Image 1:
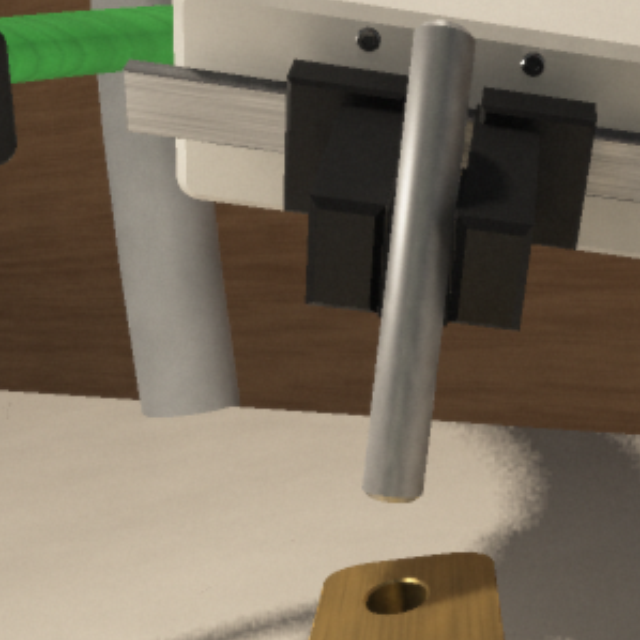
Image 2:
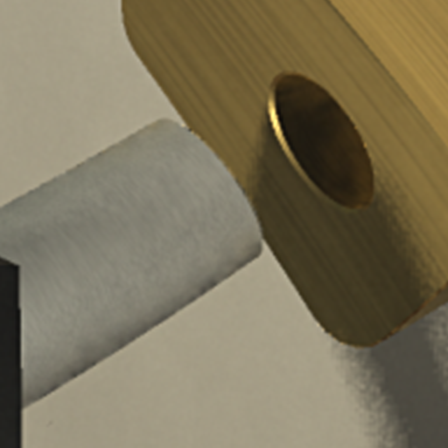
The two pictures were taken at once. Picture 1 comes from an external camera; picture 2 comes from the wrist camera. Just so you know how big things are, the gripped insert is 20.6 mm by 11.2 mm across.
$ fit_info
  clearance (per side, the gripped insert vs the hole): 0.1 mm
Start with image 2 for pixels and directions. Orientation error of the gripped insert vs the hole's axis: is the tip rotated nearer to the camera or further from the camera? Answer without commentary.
Nearer
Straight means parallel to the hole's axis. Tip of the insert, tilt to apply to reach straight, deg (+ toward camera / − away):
-9°
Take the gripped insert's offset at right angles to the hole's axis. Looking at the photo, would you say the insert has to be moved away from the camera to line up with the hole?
No
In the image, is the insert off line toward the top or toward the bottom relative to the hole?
Toward the bottom
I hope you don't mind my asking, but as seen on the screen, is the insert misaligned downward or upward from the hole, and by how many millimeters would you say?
Downward, 1 mm
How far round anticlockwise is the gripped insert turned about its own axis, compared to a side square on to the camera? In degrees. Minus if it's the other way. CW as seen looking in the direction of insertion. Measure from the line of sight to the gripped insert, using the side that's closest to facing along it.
15
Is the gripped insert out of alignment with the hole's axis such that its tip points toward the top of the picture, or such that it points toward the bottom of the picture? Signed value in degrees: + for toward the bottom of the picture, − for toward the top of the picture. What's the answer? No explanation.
-12
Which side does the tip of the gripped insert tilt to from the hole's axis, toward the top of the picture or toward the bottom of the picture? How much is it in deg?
Up, 12°
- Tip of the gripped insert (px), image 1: [391, 497]
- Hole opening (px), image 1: [396, 595]
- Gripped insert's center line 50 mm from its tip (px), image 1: [423, 228]
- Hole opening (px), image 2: [320, 141]
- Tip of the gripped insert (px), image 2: [214, 182]
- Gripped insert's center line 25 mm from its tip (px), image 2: [44, 286]
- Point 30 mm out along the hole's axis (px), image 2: [150, 196]
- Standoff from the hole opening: 1.9 cm
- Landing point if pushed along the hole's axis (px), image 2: [314, 149]
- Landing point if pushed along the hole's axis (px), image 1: [404, 594]
